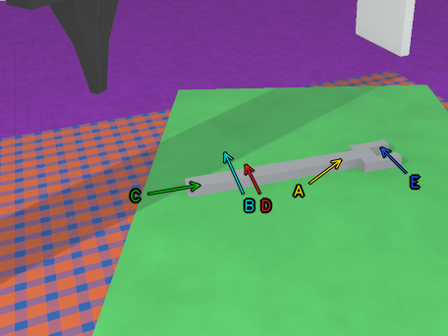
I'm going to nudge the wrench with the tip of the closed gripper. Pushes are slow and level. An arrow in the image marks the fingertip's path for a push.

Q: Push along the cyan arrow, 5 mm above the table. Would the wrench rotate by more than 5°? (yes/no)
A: yes
